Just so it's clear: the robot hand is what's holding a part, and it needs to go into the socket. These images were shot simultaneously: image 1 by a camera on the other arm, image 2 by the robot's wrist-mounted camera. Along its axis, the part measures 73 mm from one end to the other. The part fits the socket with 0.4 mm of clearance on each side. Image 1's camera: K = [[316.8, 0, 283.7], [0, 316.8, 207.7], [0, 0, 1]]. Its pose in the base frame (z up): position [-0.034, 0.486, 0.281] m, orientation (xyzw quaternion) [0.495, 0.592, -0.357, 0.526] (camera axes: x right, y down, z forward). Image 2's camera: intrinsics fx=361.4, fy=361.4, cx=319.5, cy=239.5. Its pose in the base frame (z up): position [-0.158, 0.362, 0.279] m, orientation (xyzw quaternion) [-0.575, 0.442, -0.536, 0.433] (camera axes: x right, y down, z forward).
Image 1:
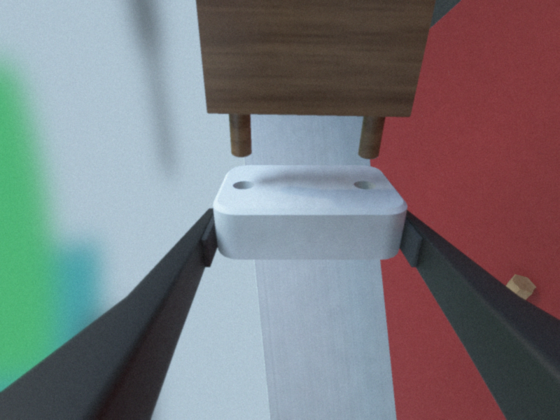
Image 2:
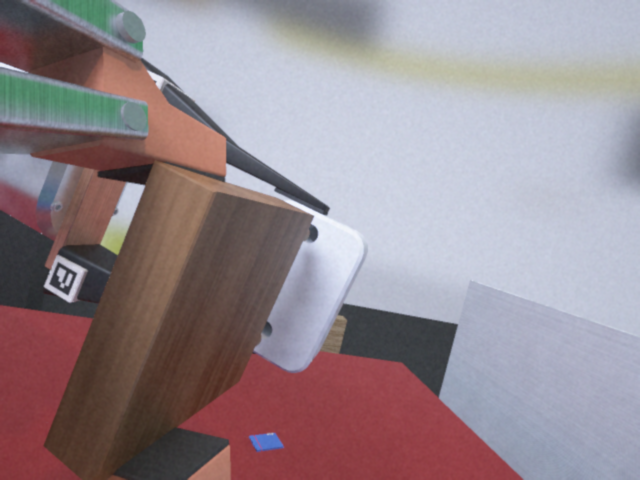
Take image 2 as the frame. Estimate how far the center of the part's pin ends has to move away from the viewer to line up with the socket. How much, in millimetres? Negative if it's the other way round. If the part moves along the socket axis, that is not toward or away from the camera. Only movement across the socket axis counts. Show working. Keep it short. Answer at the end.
Image 2: leading end at (276, 285), socket at (285, 282)
Image 1: leading end at (305, 155), socket at (304, 185)
Let g be the gap along the axis, d the offset away from image 2's camera, and s the offset downward in image 2
s ≈ 0.2 mm
In image 2 it looks 3.6 mm out along the axis: 0.34 g + 0.94 d = 3.6
In image 1 it looks 10.5 mm out along the axis: 0.92 g - 0.25 d + 0.29 s = 10.5
Solving: g = 11.3 mm, d = -0.3 mm
=> 0.3
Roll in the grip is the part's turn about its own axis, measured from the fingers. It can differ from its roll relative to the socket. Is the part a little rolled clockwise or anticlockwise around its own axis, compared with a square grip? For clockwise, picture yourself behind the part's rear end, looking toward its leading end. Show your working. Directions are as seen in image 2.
Across its leading end, its midline runs from (250, 344) to (304, 224)
Square in the fingers, that would run from (278, 353) to (275, 218)
So it's rolled about 27° clockwise
=> clockwise
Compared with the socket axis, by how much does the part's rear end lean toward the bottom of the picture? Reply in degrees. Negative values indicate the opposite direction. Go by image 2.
-1
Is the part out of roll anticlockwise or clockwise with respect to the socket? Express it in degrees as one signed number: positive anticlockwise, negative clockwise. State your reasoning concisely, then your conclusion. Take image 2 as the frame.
Across its leading end, its midline runs from (250, 344) to (304, 224)
Matched to the socket, that would run from (249, 344) to (305, 224)
So it's rolled about 1° anticlockwise
=> 1
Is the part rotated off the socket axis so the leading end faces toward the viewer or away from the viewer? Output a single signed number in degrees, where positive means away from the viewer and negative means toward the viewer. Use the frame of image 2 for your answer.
-3
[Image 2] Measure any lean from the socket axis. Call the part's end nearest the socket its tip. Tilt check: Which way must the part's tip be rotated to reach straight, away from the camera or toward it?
The tip must be rotated 3° away from the camera.
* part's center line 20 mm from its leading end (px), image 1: (308, 96)
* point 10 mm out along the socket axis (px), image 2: (277, 285)
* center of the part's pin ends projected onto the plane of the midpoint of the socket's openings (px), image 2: (286, 282)
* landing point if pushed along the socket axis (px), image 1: (304, 184)
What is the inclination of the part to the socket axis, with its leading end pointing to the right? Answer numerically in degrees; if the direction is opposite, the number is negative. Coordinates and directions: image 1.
-1
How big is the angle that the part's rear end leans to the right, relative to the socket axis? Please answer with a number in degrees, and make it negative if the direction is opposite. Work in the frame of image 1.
1
